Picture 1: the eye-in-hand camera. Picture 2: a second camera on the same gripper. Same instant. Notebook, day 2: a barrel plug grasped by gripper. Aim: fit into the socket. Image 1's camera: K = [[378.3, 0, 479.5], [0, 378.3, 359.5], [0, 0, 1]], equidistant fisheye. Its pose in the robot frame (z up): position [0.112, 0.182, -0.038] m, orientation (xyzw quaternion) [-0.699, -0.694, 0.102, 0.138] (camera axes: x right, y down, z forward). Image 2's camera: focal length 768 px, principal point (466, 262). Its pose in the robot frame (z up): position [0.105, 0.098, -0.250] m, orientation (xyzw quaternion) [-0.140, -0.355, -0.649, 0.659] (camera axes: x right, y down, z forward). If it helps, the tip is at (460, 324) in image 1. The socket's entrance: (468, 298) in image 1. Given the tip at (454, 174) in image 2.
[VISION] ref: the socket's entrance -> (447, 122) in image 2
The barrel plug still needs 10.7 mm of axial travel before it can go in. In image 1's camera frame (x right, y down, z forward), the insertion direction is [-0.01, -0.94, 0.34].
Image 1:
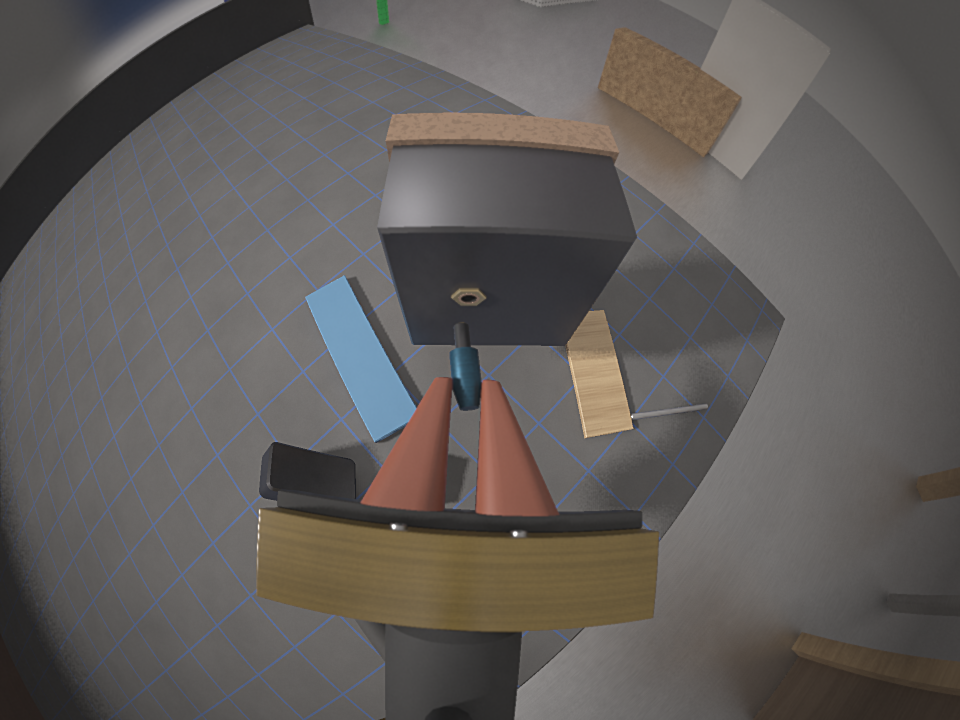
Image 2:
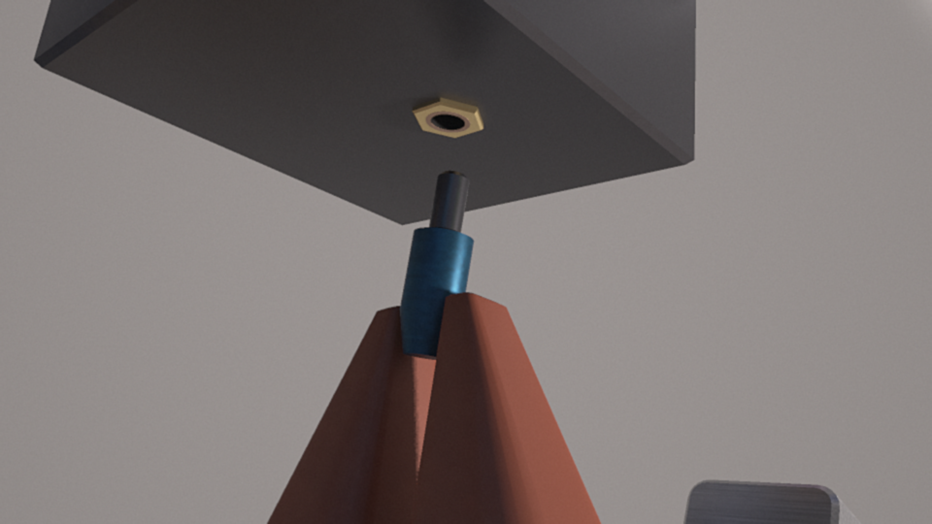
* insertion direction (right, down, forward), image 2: [0.09, -0.95, 0.29]
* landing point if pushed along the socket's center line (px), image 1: (461, 298)
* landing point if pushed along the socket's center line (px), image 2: (460, 118)
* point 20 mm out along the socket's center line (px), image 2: (436, 228)
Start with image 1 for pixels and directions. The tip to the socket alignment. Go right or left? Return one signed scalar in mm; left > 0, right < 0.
-2.9
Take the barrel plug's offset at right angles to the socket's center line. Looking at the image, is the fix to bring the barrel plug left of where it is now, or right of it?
The fix is to bring it right.
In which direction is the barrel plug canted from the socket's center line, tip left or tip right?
left
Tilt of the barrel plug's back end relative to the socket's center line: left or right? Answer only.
right
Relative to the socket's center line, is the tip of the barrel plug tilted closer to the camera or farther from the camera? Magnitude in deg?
farther, 1 degree
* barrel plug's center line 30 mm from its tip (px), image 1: (469, 404)
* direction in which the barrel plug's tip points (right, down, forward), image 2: [0.16, -0.96, 0.22]
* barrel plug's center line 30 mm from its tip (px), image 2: (424, 348)
